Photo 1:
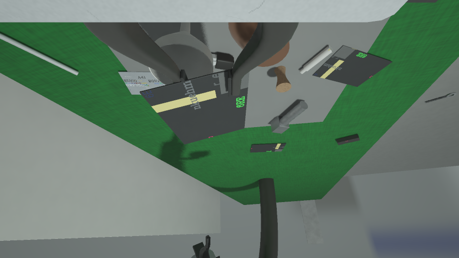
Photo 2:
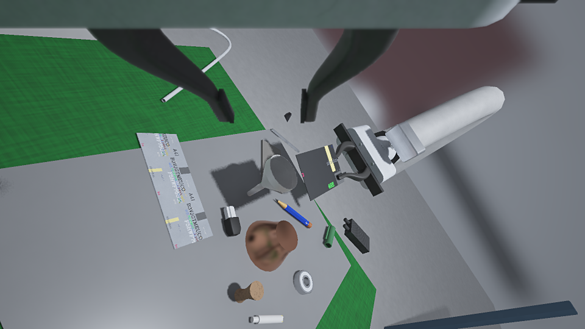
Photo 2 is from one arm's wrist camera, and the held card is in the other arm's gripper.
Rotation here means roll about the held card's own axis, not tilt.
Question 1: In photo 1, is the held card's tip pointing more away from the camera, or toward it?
Away

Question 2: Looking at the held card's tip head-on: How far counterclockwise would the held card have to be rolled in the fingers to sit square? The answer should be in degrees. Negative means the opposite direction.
15

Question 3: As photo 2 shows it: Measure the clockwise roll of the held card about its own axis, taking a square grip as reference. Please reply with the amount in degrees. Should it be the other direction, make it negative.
15

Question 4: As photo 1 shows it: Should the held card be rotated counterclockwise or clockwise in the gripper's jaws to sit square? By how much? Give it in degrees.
Clockwise, 15°
